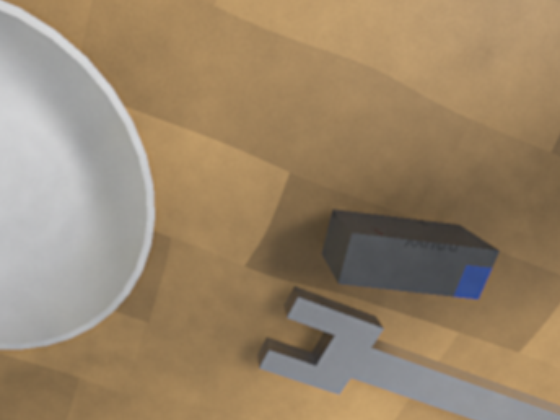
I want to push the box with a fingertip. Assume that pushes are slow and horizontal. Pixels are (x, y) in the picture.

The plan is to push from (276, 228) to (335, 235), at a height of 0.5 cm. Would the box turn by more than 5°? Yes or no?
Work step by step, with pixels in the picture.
In the picture, it goes mostly right.
The center of mass is at (402, 252). Projected to the push's height, it's at (393, 243).
The push's line passes through the center of mass.
Pushing right, through the center of mass, slides it with almost no turn.
Answer: No
